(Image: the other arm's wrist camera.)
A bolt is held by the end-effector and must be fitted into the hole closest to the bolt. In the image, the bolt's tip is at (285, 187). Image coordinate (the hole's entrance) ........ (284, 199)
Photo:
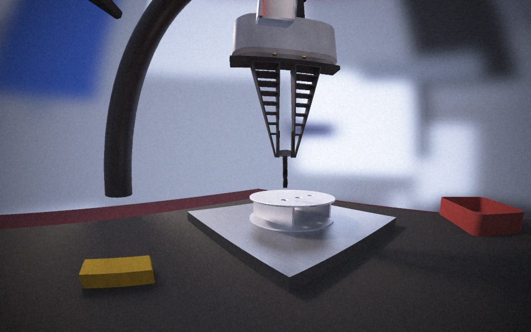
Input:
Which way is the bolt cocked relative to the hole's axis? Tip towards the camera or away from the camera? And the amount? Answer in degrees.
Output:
Can't tell exactly from this view: somewhere between 25° towards and 7° away. I'd look again from closer, or from another side.
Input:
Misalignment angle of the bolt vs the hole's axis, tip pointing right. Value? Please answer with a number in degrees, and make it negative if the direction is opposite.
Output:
2
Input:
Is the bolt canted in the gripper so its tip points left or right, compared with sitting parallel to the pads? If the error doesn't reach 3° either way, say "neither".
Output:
neither
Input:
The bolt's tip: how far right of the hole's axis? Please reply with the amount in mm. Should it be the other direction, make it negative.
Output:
0.6
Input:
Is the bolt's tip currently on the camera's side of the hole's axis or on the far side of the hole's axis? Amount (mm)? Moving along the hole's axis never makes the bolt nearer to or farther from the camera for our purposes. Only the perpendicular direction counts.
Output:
Unclear from this view: probably between 1.0 mm to the far side and 25.0 mm to the far side. I'd look again from closer, or from another side.
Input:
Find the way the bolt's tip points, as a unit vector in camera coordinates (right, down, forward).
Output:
[0.00, 0.99, -0.13]
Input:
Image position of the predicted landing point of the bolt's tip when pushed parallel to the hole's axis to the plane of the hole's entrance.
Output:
(285, 199)
